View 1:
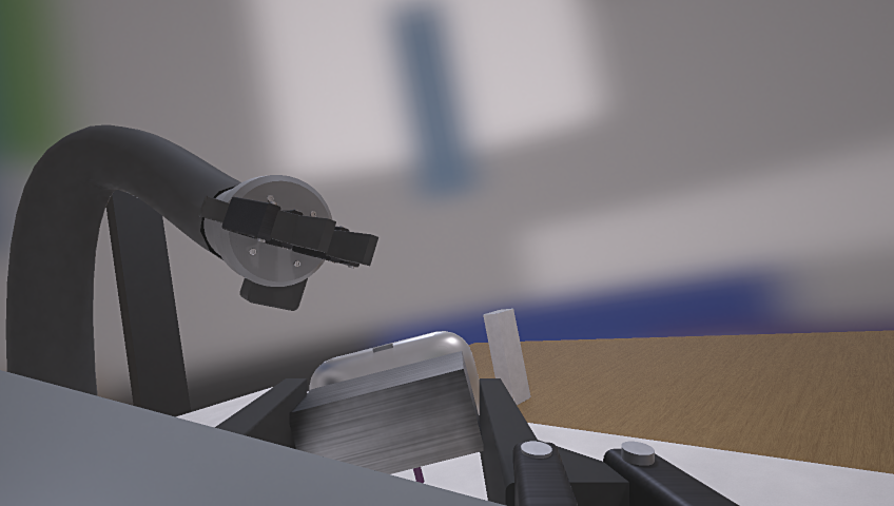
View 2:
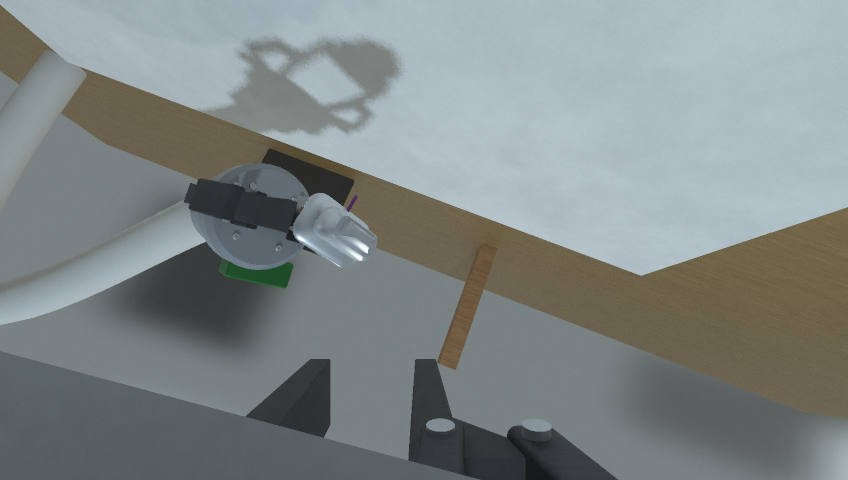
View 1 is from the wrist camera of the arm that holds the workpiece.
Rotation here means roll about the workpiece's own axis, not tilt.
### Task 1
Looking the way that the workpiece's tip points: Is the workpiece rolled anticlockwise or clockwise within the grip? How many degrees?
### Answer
anticlockwise, 15 degrees

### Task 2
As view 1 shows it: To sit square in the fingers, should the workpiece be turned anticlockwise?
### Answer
no

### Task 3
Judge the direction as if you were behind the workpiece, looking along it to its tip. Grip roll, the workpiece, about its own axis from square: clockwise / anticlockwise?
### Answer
anticlockwise
